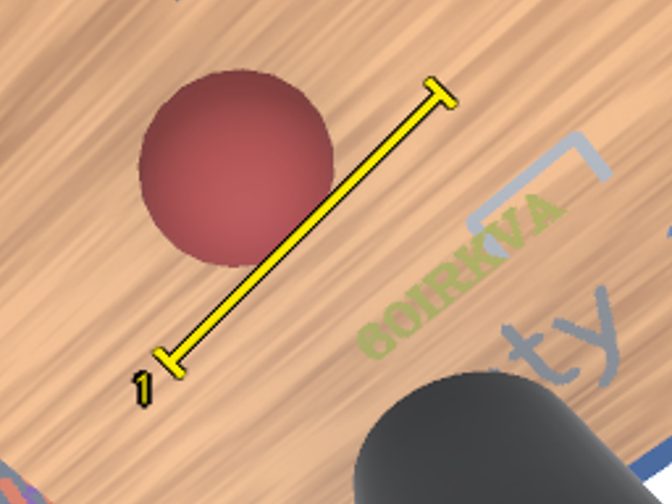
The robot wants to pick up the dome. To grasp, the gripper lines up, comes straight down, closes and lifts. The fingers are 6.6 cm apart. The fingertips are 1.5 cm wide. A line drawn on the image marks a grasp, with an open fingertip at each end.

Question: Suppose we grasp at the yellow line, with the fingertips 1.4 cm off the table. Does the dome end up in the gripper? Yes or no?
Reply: No
